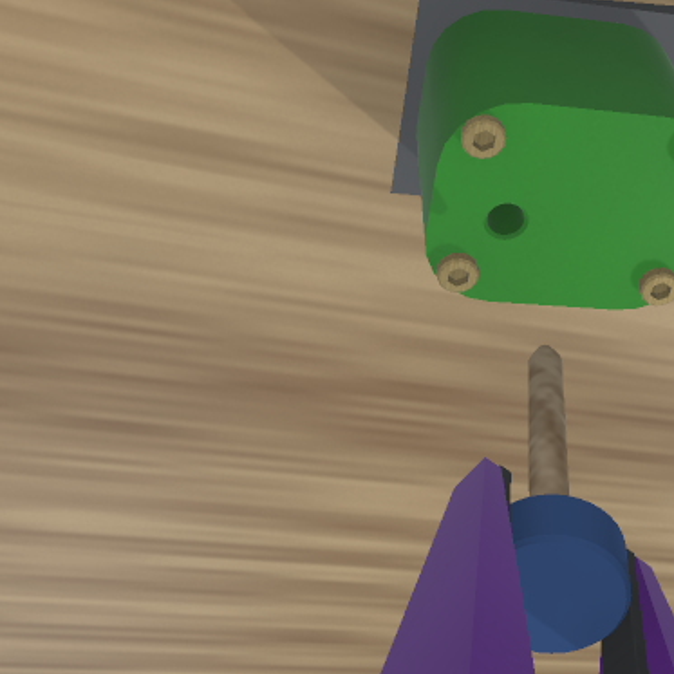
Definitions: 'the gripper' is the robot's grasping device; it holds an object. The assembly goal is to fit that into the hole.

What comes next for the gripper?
Swing the object's rear end 6.1° to the right and 7.8° away from the viewer, pivoting on its tip. Move the object 2 mm to the left and 13 mm toward the viewer. Then slide it straight in.
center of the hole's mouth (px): (506, 221)
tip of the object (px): (545, 351)
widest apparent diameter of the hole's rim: 38 px
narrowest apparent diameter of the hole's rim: 31 px
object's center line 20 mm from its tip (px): (547, 447)
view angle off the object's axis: 34.9°
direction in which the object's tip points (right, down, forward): [0.00, -0.39, 0.92]
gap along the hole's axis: 14 mm
